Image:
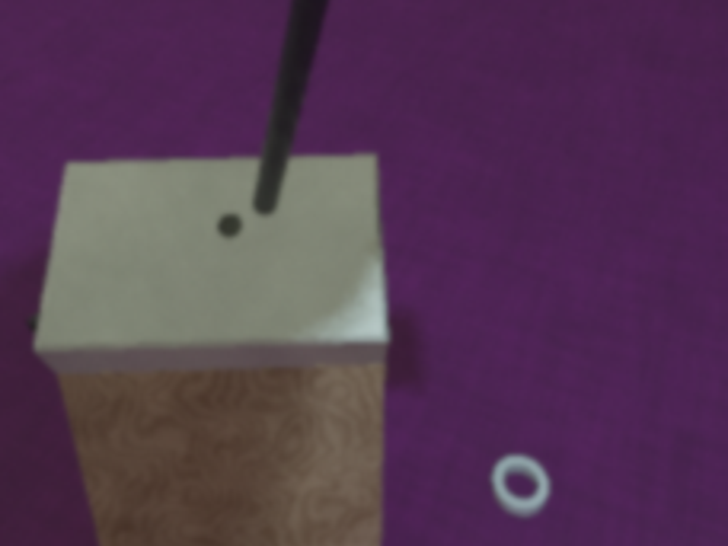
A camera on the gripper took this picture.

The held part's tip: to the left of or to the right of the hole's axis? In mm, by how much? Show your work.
Tip at [264, 203], hole at [230, 225]
Gap along the axis ≈ 15.4 mm
Pushed straight in, it lands at [269, 227]
Its miss has a component of 37.5 px to the right
Scale that way ≈ 4.01 px/mm
Offset = 37.5 / 4.01 = 9.4 mm
Answer: right, 9.4 mm
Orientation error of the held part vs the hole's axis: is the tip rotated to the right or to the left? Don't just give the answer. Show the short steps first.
Tip at [264, 203]
50 mm back along its center line: [287, 102]
If it were straight, that would be at [247, 99]
The difference has a component of 38.5 px to the right
At about 5.23 px/mm, that's 38.5 / 5.23 = 7.4 mm
Its back end leans asin(7.4 / 50) = 9° that way, so its tip points to the left
Answer: left
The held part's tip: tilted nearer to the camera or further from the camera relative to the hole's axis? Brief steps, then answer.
Tip at [264, 203]
50 mm back along its center line: [287, 102]
If it were straight, that would be at [247, 99]
The difference has a component of 10.5 px nearer to the camera
At about 4.56 px/mm, that's 10.5 / 4.56 = 2.3 mm
Its back end leans asin(2.3 / 50) = 3° that way, so its tip points further from the camera
Answer: further
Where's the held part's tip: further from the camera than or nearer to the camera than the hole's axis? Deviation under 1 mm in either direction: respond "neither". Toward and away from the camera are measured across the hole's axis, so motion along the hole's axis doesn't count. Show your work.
Tip at [264, 203], hole at [230, 225]
Gap along the axis ≈ 15.4 mm
Pushed straight in, it lands at [269, 227]
Its miss has a component of 12.0 px nearer to the camera
Scale that way ≈ 3.79 px/mm
Offset = 12.0 / 3.79 = 3.2 mm
Answer: nearer
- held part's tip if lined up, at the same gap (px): [223, 201]
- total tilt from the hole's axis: 9 deg
